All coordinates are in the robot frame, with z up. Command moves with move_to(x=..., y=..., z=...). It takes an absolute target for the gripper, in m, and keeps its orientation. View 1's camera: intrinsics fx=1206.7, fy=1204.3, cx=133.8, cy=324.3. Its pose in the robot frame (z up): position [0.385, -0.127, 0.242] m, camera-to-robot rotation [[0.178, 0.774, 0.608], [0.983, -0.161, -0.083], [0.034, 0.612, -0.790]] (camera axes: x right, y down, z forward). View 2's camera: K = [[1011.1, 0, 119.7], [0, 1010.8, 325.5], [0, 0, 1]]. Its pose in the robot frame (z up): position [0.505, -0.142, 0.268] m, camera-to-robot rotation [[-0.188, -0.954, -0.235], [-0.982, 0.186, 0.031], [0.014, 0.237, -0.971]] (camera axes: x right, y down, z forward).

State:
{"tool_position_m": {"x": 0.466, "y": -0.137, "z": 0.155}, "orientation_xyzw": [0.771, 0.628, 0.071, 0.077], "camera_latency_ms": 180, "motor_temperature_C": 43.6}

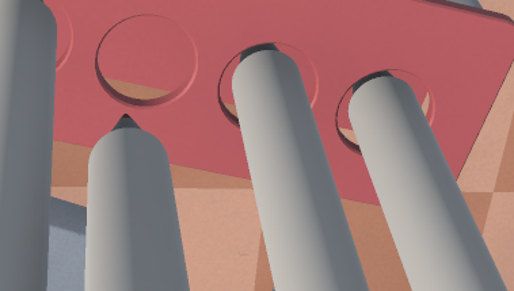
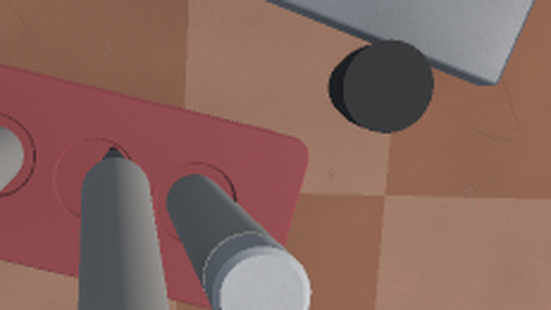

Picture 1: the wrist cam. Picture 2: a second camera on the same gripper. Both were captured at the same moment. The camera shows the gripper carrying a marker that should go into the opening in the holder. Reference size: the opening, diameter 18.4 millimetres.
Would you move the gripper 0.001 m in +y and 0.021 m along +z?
move_to(x=0.466, y=-0.136, z=0.176)

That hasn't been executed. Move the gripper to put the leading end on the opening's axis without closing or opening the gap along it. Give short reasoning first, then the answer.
Now at {"x": 0.466, "y": -0.137, "z": 0.155}
Move by {"x": -0.007, "y": 0.005, "z": 0.000}
x: 0.466 - 0.007 = 0.459
y: -0.137 + 0.005 = -0.132
z: 0.155 + 0.000 = 0.155
So: move_to(x=0.459, y=-0.132, z=0.155)
